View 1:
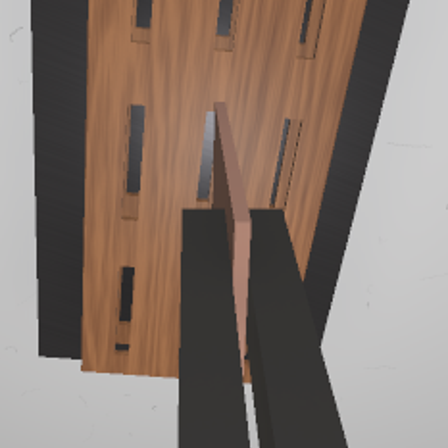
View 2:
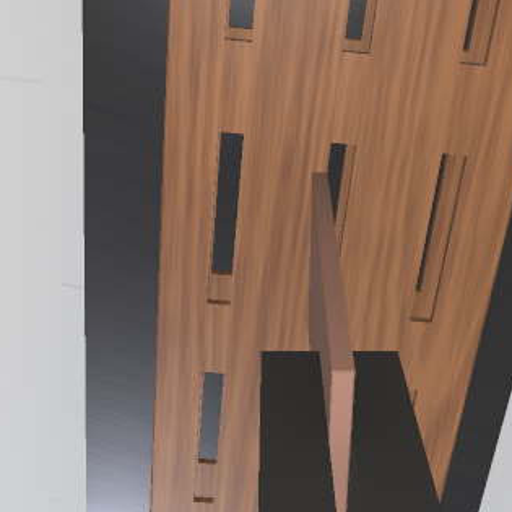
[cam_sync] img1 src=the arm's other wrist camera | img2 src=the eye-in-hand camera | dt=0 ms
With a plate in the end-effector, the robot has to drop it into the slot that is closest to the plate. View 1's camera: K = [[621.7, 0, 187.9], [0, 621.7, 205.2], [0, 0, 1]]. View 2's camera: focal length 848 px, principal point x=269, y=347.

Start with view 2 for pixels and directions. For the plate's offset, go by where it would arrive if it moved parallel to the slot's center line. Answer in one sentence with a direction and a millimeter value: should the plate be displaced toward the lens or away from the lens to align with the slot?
It should be displaced 3.6 mm toward the lens.
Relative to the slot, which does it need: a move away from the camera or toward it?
toward
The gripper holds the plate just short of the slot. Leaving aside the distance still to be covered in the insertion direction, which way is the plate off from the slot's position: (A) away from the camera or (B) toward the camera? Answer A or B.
A
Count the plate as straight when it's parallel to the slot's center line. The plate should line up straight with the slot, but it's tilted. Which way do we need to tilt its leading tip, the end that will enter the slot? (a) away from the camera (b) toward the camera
a
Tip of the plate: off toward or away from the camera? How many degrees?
Toward, 2°
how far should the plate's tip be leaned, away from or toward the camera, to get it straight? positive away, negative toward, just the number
+2°
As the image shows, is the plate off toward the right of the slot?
No
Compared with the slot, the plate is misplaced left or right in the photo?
Left
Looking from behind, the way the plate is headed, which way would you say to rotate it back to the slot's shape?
Clockwise.
